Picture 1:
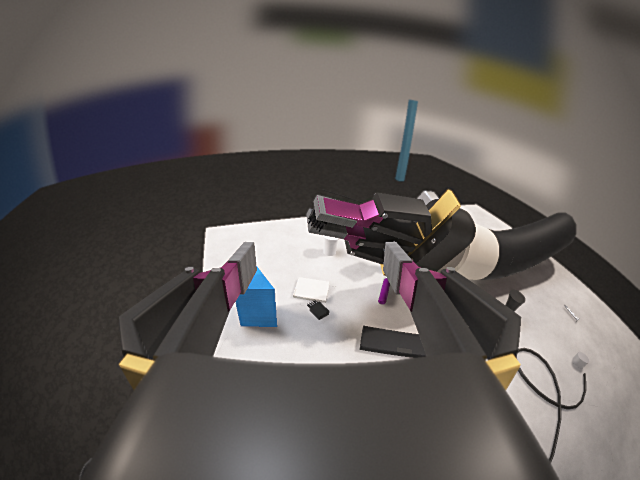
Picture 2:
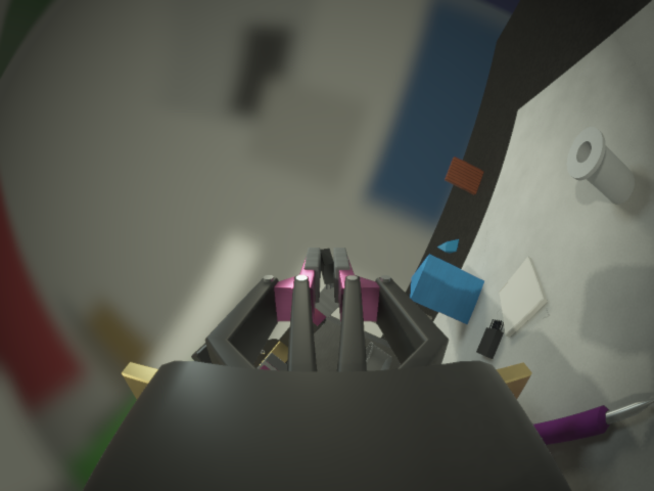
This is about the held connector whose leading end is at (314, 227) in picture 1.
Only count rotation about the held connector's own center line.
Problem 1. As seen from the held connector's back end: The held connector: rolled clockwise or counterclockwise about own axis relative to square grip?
Counterclockwise

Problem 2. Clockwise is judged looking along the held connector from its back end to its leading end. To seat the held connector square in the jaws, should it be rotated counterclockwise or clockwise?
Clockwise

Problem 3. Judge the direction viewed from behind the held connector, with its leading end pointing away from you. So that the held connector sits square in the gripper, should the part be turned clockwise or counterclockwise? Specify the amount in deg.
Clockwise, 11.2°

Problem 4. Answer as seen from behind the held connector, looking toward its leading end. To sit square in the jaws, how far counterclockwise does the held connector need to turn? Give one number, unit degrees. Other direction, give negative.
-11.2
